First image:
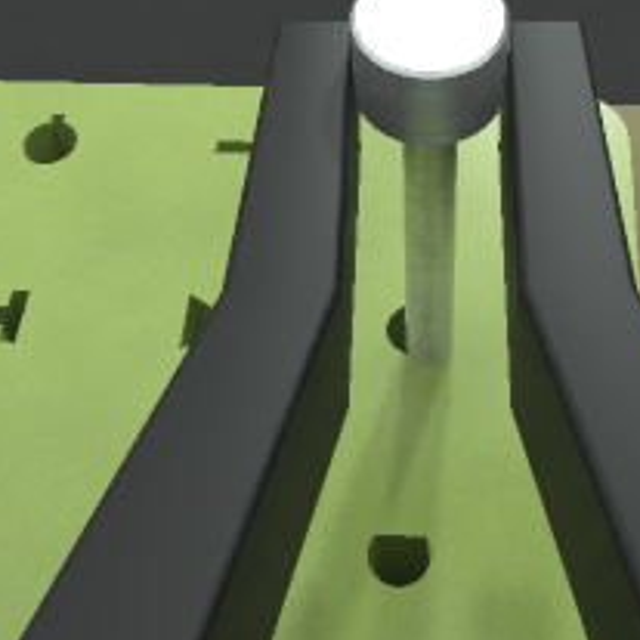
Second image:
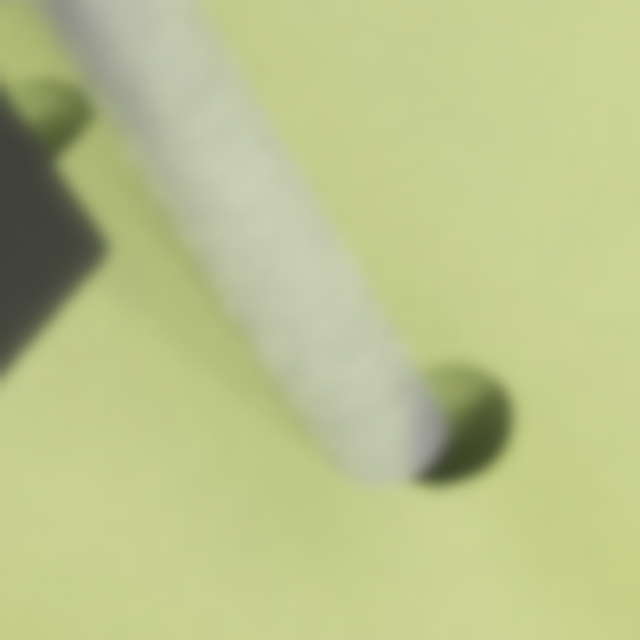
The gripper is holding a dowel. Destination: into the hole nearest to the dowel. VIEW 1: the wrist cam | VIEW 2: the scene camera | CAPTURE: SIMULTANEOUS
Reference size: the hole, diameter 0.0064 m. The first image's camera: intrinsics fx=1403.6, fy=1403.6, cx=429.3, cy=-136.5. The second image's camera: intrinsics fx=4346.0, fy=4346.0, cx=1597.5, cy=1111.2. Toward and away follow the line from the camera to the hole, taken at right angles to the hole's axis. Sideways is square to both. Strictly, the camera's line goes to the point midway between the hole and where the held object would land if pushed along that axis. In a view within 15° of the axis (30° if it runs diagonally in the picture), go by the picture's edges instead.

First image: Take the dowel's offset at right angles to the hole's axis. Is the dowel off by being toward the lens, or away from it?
Toward the lens, 2 mm.
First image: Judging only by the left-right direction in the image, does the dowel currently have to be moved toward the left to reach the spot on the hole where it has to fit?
Yes
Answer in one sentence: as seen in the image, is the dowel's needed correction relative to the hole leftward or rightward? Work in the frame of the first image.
Its needed correction is leftward.
